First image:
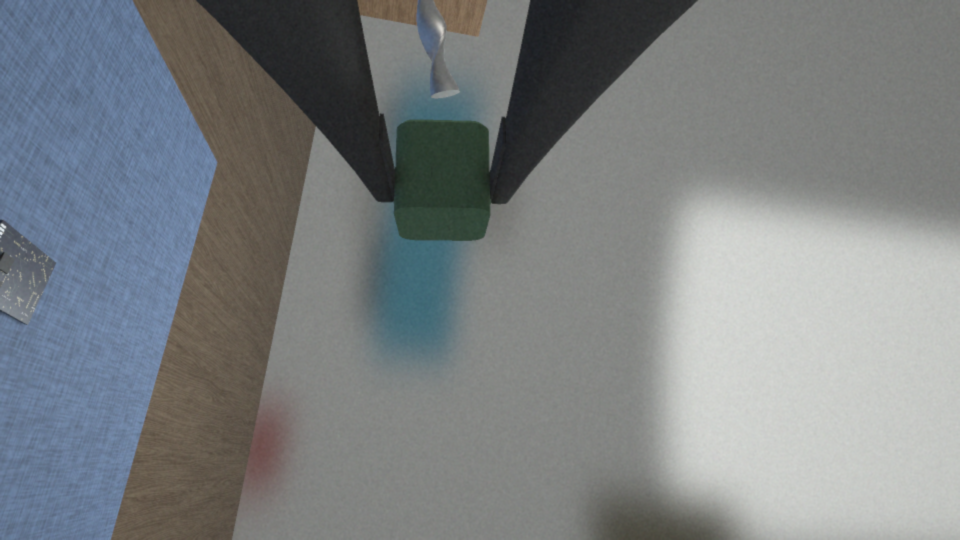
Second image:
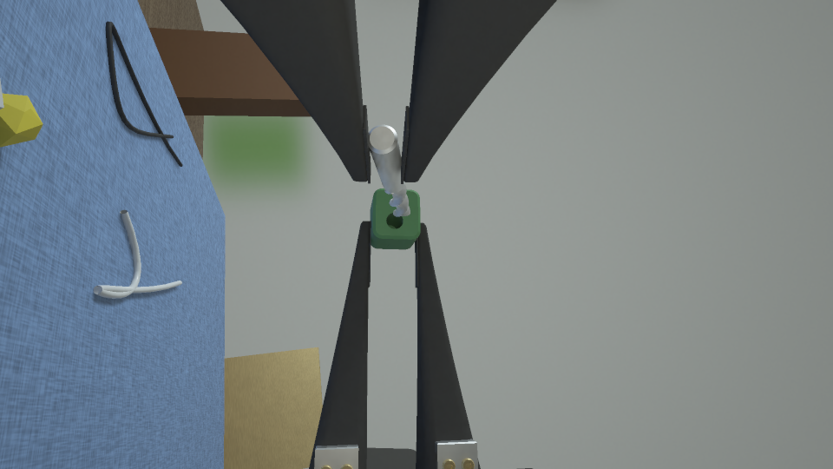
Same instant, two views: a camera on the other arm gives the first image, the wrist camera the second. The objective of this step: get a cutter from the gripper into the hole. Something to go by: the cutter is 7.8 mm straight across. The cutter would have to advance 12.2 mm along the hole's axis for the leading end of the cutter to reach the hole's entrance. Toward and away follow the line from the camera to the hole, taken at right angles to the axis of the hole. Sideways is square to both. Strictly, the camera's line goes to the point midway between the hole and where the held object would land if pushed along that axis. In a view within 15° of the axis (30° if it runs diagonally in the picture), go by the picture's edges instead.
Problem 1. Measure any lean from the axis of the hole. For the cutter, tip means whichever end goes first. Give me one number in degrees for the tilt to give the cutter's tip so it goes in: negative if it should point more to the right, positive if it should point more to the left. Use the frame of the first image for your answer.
+11°
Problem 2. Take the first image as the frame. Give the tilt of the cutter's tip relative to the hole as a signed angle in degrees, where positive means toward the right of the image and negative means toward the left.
+11°
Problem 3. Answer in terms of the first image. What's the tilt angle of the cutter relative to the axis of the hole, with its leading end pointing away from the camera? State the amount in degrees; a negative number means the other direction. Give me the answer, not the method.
5
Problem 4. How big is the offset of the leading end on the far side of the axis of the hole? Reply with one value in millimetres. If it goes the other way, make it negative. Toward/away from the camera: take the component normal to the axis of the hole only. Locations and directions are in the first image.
0.4
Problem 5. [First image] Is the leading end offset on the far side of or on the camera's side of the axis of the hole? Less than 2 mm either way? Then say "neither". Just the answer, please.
neither
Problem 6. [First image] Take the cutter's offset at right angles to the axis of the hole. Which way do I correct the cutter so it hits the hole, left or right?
left
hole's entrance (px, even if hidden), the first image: (438, 135)
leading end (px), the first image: (445, 94)
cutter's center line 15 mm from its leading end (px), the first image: (435, 42)
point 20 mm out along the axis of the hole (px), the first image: (439, 67)
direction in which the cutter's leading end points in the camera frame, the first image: [0.19, 0.97, -0.15]
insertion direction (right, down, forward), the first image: [0.01, 0.97, -0.26]
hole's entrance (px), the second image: (394, 220)
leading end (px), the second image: (401, 212)
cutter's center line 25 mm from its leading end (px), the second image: (398, 199)
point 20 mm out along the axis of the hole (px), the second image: (400, 207)
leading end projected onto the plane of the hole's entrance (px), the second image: (398, 220)
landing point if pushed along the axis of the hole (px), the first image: (445, 135)
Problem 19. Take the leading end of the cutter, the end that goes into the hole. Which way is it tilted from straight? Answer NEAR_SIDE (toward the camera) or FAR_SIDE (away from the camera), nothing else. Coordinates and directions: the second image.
FAR_SIDE
